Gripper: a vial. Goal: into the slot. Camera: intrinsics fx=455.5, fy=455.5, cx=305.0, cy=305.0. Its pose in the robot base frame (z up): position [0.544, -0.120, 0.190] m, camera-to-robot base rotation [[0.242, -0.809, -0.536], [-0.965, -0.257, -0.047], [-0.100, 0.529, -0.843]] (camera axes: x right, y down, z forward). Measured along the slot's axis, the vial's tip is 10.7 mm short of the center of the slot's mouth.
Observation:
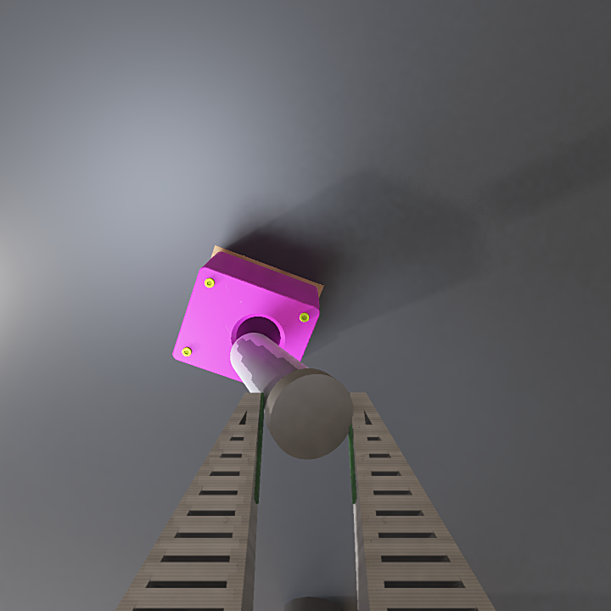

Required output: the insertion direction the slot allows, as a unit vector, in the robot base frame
[-0.28, 0.03, -0.96]
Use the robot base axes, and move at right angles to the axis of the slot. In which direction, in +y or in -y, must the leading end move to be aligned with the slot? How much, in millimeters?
-y, 0.5 mm
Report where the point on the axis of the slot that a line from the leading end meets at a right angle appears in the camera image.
(255, 348)
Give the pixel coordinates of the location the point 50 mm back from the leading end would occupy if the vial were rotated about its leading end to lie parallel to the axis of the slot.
(233, 422)
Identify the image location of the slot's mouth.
(258, 339)
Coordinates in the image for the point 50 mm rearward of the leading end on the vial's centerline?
(287, 390)
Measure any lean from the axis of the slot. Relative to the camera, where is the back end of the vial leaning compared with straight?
Toward the camera
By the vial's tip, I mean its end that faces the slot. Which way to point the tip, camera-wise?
Toward the camera.
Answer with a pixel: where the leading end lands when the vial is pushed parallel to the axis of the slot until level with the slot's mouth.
(255, 344)
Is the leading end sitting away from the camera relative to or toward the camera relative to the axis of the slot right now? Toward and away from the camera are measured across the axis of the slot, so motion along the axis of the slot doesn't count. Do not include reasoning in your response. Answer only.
away
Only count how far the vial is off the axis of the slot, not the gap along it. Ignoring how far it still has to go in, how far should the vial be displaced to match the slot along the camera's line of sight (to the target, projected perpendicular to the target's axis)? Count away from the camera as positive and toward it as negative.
-2.7 mm
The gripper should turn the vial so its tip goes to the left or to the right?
So the tip goes to the right.
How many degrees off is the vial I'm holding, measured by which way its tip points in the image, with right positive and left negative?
-15°
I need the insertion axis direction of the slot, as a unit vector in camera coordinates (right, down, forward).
[0.00, -0.29, 0.96]
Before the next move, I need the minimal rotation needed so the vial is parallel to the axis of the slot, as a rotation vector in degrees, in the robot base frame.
[-15, -14, 4]
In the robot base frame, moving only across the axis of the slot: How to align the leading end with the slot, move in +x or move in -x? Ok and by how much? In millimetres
+x, 2.5 mm
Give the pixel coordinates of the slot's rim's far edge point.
(252, 358)
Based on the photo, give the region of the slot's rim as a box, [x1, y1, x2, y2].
[235, 317, 280, 359]
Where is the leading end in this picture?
(252, 354)
